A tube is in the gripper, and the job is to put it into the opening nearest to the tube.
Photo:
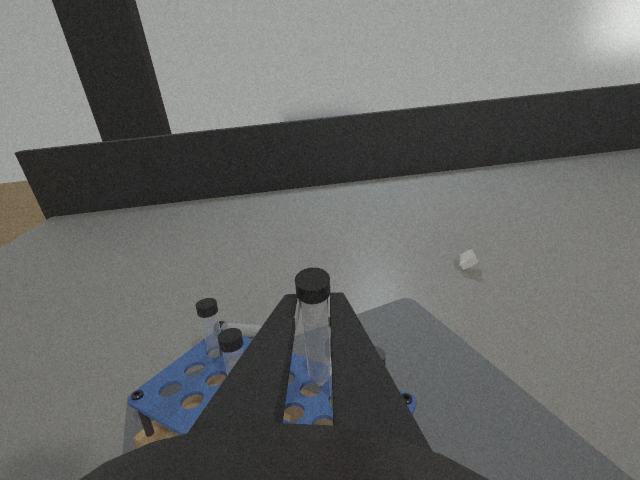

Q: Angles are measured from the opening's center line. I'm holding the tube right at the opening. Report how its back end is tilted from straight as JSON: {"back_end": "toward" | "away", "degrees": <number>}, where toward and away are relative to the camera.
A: {"back_end": "toward", "degrees": 14}
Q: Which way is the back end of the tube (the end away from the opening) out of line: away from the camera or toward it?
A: Toward it
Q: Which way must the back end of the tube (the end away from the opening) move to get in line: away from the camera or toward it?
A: Away from the camera
